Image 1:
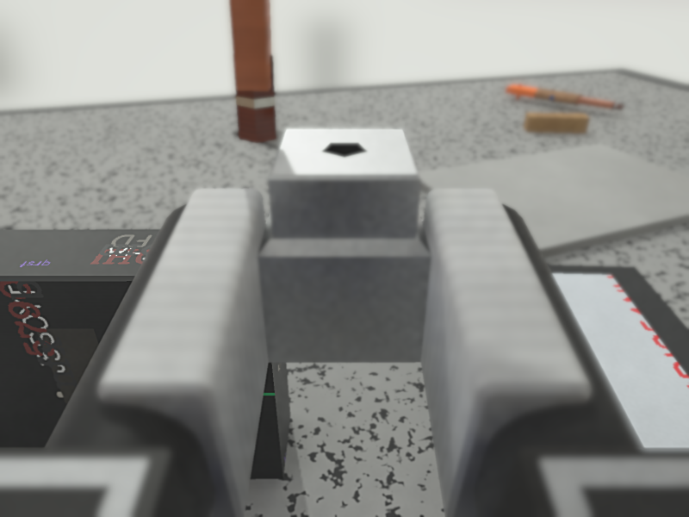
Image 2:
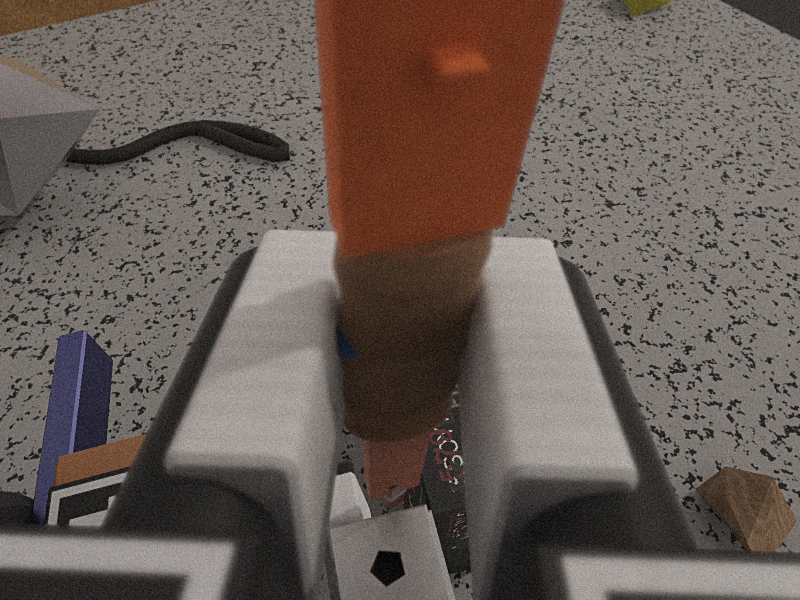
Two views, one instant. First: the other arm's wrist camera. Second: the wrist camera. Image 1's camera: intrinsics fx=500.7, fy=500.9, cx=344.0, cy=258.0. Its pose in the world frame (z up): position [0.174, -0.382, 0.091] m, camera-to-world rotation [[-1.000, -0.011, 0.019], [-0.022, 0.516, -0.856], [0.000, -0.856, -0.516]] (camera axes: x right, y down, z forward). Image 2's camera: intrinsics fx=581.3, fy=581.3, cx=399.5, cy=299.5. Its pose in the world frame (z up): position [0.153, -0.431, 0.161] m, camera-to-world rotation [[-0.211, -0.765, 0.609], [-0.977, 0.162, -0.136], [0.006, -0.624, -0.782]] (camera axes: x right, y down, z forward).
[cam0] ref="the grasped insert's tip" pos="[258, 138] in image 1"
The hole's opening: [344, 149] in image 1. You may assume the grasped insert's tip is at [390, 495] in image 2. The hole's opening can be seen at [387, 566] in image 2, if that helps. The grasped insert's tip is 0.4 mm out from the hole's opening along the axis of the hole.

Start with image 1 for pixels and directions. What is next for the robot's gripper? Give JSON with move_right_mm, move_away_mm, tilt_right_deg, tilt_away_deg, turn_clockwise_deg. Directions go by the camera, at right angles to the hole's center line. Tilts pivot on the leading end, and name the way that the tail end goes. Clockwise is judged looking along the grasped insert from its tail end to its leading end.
{"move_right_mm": 9.5, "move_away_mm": -3.4, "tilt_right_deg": -2, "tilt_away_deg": -2, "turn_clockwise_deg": 4}
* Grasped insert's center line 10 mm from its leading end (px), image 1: [253, 42]
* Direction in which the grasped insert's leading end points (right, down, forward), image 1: [-0.03, 0.87, 0.49]
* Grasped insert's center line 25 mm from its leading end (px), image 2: [397, 422]
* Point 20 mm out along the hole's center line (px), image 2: [384, 520]
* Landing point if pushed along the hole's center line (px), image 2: [390, 495]
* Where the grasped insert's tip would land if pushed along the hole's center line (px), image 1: [258, 141]
